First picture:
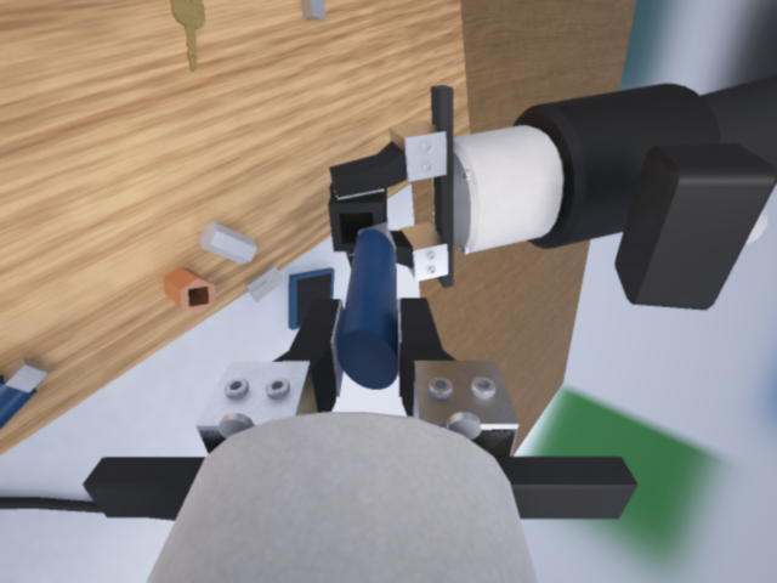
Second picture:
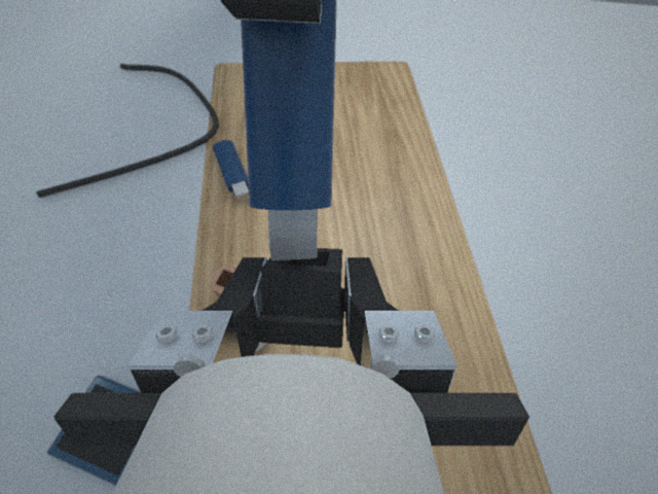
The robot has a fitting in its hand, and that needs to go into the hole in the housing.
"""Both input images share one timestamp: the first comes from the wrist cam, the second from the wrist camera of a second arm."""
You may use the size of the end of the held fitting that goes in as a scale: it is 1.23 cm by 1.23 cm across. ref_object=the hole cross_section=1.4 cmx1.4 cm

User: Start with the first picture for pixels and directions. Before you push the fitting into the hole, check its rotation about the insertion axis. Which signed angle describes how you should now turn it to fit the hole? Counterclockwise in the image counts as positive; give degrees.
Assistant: -17°

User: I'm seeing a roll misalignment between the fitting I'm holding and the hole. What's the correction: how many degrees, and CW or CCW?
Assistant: 17° CW

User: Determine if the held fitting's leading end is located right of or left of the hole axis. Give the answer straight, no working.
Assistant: right

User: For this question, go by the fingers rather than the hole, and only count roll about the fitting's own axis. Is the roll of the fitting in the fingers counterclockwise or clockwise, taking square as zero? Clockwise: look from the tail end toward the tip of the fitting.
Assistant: counterclockwise

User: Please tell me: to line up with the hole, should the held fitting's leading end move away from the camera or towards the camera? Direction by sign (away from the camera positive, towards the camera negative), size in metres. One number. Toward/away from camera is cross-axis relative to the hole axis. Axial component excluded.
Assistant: -0.0014

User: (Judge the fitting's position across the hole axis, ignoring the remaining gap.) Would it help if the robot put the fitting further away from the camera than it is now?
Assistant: No

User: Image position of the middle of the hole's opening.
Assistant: (356, 228)

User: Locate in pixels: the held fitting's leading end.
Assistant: (377, 238)

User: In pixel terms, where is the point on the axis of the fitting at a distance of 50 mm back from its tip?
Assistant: (371, 312)

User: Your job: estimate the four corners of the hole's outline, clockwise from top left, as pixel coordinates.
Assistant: (338, 213), (372, 212), (374, 243), (341, 243)

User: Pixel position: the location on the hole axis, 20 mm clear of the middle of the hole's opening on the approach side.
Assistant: (352, 251)

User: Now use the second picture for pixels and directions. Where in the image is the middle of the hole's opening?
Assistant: (306, 257)

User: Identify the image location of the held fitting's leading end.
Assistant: (291, 252)

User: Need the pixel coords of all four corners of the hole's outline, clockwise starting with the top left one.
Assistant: (288, 250), (329, 251), (326, 266), (279, 263)

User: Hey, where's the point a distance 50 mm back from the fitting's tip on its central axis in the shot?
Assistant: (289, 55)

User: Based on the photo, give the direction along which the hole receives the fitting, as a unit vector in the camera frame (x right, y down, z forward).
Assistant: [-0.02, 0.96, 0.27]

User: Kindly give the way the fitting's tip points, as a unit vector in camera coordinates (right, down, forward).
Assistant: [-0.02, 0.96, 0.27]

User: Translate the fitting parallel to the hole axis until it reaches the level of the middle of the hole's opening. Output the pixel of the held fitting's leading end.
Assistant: (291, 266)

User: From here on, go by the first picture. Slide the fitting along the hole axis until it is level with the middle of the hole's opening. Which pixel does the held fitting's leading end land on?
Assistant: (377, 234)
